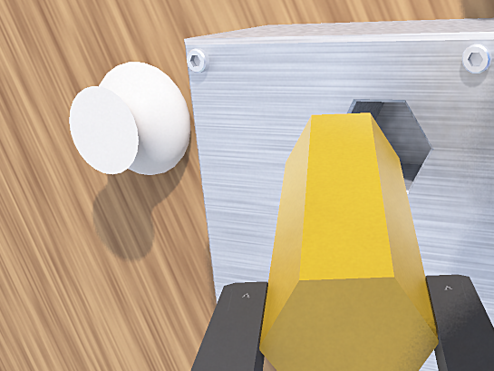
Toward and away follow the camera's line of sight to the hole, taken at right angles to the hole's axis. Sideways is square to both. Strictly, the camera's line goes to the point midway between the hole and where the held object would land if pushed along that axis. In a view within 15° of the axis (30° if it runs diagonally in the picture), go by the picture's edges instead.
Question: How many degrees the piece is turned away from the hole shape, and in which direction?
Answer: 4° clockwise
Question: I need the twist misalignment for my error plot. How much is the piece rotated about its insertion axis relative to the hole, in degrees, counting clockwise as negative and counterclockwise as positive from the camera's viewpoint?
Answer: -4°
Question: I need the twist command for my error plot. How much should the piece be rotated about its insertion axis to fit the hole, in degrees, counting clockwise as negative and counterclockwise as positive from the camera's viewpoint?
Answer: 4°
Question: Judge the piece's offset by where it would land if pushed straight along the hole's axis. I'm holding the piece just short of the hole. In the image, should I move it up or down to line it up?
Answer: down
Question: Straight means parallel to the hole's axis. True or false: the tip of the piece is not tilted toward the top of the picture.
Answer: False
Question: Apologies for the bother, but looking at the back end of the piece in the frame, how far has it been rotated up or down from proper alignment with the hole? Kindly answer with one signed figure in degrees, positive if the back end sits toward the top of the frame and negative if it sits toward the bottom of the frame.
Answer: -21°
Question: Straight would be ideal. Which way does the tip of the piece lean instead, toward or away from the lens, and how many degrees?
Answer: Away from the lens, 19°
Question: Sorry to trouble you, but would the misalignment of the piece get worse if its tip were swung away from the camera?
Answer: Yes
